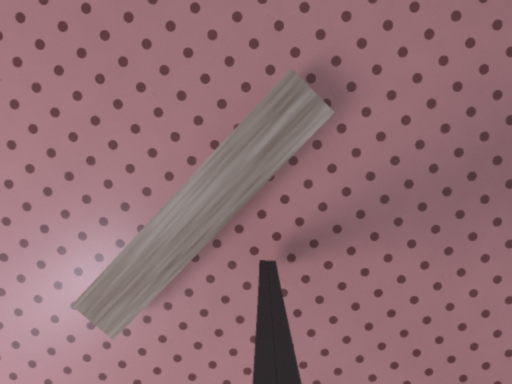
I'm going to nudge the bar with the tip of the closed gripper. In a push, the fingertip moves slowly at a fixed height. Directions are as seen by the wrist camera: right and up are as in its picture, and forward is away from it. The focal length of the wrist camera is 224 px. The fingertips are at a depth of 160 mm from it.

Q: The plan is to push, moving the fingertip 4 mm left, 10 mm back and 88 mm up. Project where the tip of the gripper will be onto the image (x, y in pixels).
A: (261, 143)

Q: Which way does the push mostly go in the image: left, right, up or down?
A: up

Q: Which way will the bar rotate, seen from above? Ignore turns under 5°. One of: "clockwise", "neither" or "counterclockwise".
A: counterclockwise

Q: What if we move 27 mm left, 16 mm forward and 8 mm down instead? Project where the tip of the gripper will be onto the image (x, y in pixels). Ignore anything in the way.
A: (232, 273)
